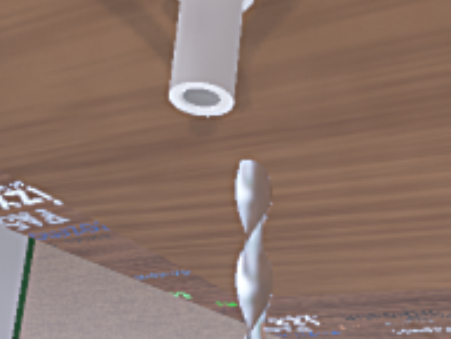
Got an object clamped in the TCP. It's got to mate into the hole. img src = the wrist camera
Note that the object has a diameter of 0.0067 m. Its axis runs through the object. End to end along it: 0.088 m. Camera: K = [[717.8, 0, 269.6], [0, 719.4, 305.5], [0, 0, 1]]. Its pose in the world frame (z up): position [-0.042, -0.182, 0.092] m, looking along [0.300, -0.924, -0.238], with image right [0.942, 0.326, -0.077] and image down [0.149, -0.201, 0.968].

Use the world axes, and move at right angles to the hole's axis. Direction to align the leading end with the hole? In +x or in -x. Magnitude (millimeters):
-x, 10.8 mm
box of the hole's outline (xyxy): [182, 89, 220, 109]
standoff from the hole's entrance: 10.9 mm
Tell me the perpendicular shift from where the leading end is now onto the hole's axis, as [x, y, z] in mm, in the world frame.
[-10.8, -0.7, 0.0]
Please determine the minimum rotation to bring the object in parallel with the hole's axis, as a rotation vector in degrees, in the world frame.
[-1, -6, 0]
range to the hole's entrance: 13.6 cm
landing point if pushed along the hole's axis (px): [258, 111]
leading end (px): [253, 165]
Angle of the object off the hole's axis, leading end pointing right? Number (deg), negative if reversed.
-5.5
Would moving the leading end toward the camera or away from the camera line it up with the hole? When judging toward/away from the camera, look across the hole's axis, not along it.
toward
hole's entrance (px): [201, 99]
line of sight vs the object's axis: 67.7 deg
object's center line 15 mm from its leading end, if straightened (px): [246, 244]
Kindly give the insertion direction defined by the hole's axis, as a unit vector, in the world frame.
[0.00, 0.00, -1.00]
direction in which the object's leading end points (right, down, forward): [-0.01, -0.98, 0.20]
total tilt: 5.8 deg
